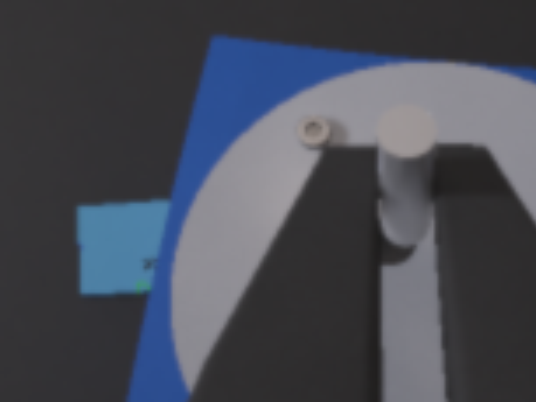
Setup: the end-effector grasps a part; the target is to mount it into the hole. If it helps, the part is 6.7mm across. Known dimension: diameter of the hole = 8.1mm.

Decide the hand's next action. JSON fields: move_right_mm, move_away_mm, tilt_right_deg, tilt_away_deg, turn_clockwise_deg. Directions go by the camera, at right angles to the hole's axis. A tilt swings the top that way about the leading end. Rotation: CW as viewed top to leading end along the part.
{"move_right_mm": -2.6, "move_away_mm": 0.4, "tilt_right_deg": -1, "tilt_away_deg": -4, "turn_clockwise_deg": 0}

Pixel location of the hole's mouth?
[390, 240]

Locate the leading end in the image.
[406, 224]

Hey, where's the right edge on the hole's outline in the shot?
[416, 238]

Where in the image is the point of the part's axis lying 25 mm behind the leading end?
[406, 148]

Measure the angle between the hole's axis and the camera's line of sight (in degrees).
15°

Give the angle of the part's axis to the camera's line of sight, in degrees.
21°

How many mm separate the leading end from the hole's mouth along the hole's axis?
10 mm

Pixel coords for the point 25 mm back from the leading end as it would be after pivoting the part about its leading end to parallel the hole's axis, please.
[402, 164]

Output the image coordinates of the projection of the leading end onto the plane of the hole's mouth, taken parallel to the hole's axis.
[407, 241]

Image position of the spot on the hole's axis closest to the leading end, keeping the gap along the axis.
[387, 223]
